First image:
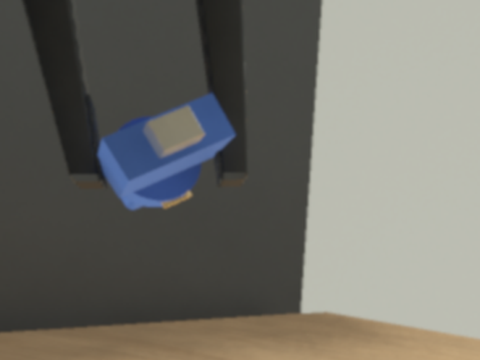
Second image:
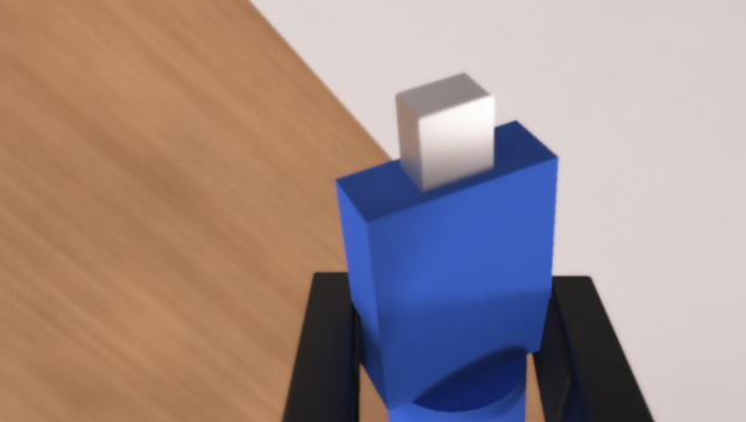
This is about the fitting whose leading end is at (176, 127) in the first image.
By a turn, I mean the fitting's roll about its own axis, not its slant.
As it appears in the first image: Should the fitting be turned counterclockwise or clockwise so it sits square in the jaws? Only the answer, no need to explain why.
Clockwise
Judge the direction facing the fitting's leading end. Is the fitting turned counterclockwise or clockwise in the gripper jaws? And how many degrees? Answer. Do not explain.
24° counterclockwise
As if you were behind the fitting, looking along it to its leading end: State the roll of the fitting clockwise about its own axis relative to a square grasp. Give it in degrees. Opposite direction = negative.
+24
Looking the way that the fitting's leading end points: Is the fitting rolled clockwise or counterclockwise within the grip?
Clockwise
